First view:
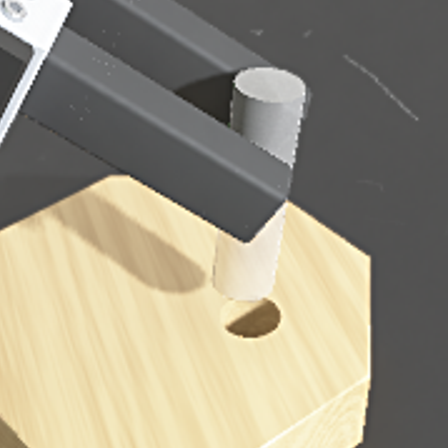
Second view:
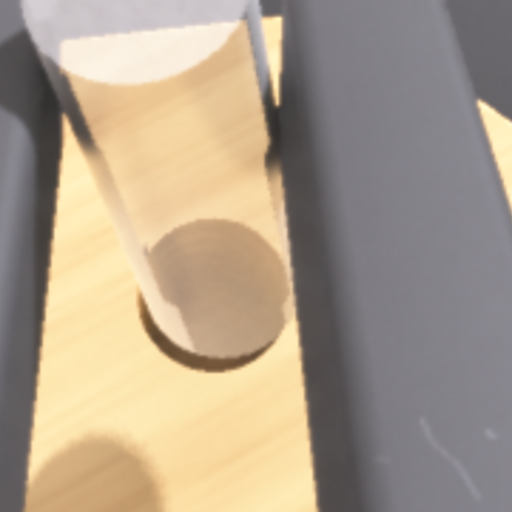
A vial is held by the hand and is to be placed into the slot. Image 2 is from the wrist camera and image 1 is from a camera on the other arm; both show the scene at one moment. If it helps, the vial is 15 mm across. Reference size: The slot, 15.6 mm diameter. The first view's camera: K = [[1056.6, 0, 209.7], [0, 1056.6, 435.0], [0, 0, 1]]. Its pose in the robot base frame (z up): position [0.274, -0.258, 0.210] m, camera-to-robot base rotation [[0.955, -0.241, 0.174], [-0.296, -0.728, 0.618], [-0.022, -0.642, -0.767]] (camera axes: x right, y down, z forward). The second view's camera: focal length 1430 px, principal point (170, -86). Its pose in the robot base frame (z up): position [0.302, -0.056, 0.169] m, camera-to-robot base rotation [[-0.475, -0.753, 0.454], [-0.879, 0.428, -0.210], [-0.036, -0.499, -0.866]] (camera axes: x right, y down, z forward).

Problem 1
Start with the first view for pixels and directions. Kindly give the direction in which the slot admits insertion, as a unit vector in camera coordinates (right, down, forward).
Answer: [0.02, 0.64, 0.77]
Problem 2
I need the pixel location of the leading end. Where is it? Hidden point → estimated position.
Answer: (242, 284)
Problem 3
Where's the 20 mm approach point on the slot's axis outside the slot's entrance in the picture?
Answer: (250, 255)
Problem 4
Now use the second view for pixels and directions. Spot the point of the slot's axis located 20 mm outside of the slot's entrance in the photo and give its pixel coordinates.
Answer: (211, 232)
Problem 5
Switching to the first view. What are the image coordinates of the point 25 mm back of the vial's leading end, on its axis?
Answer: (254, 196)
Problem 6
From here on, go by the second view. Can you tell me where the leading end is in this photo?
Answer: (225, 281)
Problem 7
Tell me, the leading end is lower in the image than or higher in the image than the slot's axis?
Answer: Lower
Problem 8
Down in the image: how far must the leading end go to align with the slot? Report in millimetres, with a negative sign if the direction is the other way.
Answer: -2
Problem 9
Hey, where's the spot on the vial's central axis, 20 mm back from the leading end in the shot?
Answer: (198, 191)
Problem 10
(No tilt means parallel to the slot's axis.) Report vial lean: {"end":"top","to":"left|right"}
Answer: {"end":"top","to":"left"}
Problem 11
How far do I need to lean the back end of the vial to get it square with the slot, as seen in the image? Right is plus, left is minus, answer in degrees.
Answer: 6.0°
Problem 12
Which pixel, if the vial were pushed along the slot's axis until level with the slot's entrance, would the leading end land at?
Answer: (225, 312)
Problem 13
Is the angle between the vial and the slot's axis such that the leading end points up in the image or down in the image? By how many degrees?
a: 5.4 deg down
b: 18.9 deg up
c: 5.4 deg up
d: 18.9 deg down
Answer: a
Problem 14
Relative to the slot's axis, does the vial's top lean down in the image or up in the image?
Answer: Up
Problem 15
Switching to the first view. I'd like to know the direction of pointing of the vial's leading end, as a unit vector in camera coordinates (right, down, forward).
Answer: [-0.09, 0.70, 0.71]
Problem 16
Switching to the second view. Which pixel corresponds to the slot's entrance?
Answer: (213, 293)
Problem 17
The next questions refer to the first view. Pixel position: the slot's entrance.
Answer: (250, 316)
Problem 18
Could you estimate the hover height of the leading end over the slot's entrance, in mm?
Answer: 11
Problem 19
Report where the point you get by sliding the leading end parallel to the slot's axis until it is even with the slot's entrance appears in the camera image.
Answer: (242, 318)
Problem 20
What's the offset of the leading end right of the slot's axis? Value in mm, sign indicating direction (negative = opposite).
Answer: -2
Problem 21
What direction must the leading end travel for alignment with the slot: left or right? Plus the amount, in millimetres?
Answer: 2 mm right
